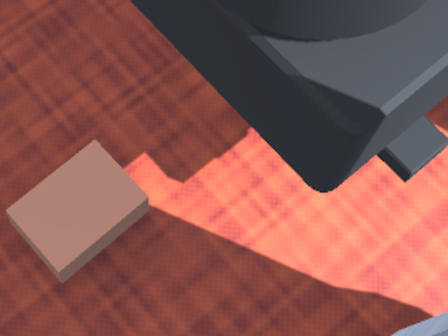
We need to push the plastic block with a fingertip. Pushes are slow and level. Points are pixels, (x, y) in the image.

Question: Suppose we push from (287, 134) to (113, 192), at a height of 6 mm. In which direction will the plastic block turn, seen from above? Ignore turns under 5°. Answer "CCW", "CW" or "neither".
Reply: neither
